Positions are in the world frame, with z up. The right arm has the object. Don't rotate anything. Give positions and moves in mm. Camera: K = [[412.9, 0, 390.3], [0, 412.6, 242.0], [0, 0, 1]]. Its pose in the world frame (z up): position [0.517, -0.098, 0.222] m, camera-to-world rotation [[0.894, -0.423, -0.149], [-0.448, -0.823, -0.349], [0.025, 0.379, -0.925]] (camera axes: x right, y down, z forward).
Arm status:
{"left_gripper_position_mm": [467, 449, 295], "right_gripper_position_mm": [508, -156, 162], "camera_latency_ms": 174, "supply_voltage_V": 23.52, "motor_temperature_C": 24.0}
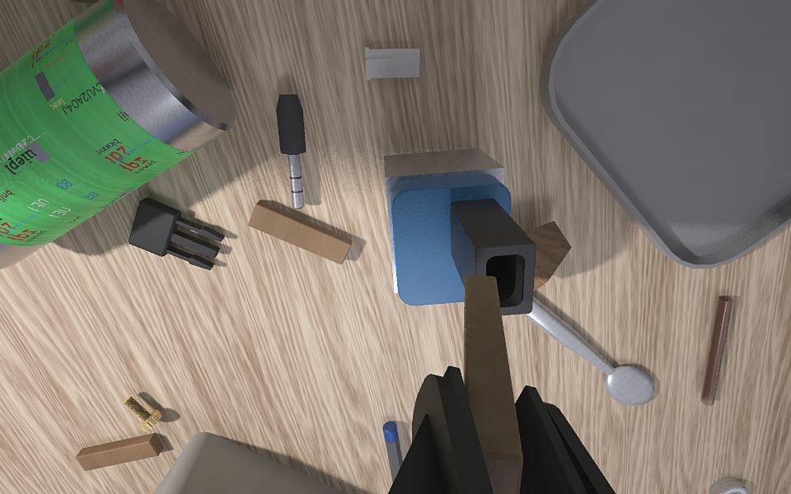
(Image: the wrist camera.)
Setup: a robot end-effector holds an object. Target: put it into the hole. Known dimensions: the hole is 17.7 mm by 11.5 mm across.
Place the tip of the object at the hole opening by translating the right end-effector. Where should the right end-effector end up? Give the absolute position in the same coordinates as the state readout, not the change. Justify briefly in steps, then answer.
Now at [508, -156, 162]
Move by [9, -6, -12]
x: 508 + 9 = 517
y: -156 - 6 = -162
z: 162 - 12 = 150
=> [517, -162, 150]
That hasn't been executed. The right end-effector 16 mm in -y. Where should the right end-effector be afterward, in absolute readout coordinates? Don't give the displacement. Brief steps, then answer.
Now at [508, -156, 162]
Move by [0, -16, 0]
x: 508 + 0 = 508
y: -156 - 16 = -172
z: 162 + 0 = 162
=> [508, -172, 162]
